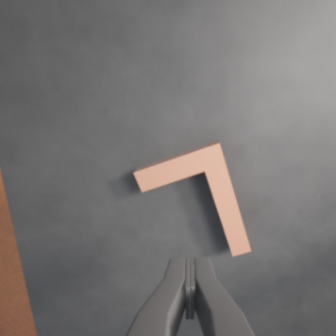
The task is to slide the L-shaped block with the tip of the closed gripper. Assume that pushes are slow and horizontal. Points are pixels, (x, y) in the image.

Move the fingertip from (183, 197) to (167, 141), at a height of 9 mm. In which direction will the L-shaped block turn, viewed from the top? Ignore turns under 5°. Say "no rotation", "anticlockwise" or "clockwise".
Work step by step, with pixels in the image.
In the image, it goes mostly up.
The center of mass is at (206, 190).
The push's line passes left of the center of mass.
Pushing up, left of the center of mass, turns it clockwise.
Answer: clockwise
